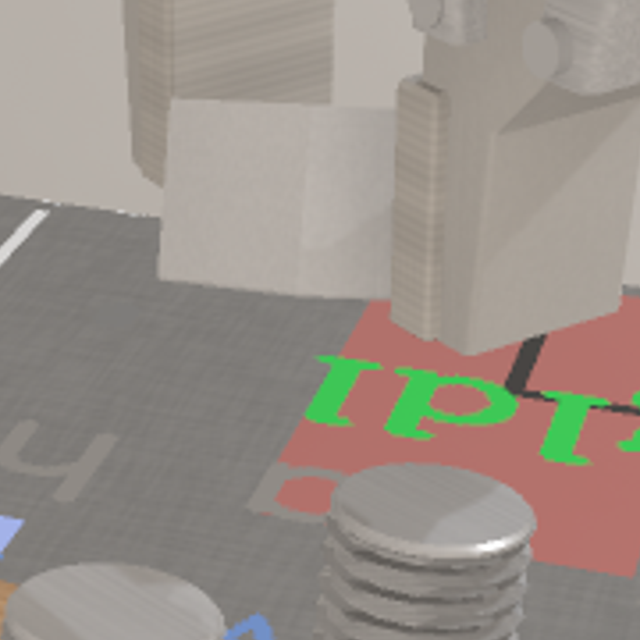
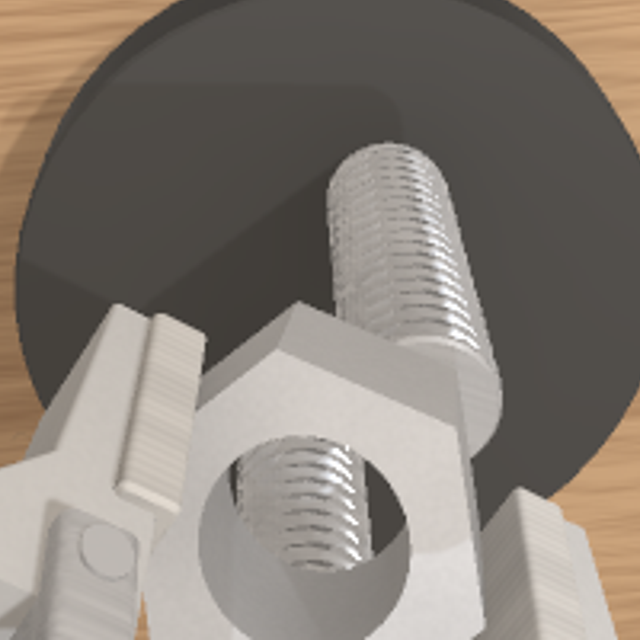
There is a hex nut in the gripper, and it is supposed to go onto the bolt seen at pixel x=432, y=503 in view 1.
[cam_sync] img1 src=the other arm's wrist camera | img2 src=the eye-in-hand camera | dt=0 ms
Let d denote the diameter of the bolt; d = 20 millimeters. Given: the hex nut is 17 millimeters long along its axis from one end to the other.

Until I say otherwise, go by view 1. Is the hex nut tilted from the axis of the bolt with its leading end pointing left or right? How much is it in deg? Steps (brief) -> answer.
Leading end at (346, 289)
10 mm back along its center line: (355, 183)
If it were straight, that would be at (357, 189)
The difference has a component of 3.5 px left
At about 10.71 px/mm, that's 3.5 / 10.71 = 0.3 mm
Its tail end leans asin(0.3 / 10) = 2° that way, so its leading end points right
So: right, 2°

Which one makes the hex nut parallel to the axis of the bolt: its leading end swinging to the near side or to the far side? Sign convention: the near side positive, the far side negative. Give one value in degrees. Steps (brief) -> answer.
If it were straight, the hex nut would be seen about 69° from end-on
It's seen about 87° from end-on
Its tail end leans 87 - 69 = 18° to the far side, so its leading end points to the near side
So: -18

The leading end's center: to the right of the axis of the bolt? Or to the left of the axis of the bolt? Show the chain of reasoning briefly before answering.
Leading end at (346, 289), bolt at (432, 503)
Gap along the axis ≈ 17.2 mm
Pushed straight on, it lands at (328, 452)
Its miss has a component of 109.9 px left
Scale that way ≈ 10.48 px/mm
Offset = 109.9 / 10.48 = 10.5 mm
So: left

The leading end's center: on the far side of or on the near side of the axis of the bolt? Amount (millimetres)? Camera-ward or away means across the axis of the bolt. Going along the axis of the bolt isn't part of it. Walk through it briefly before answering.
View 1: leading end at (346, 289), bolt at (432, 503)
View 2: leading end at (322, 473), bolt at (424, 408)
Let g be the gap along the axis, d the offset away from view 1's camera, and s the offset to the right in view 1
s ≈ -10.5 mm
In view 1 it looks 19.4 mm out along the axis: 0.91 g + 0.42 d + 0.01 s = 19.4
In view 2 it looks 4.5 mm out along the axis: 0.59 g - 0.79 d - 0.16 s = 4.5
Solving: g = 17.2 mm, d = 9.2 mm
So: far side, 9.2 mm
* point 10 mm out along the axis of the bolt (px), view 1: (445, 406)
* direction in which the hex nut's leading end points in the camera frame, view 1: [-0.05, 0.98, 0.19]
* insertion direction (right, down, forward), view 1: [-0.02, 0.88, 0.48]
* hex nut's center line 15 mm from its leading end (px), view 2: (306, 536)
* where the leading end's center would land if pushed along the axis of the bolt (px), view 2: (317, 377)

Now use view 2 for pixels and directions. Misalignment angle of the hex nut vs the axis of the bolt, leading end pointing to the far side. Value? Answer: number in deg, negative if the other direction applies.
+17
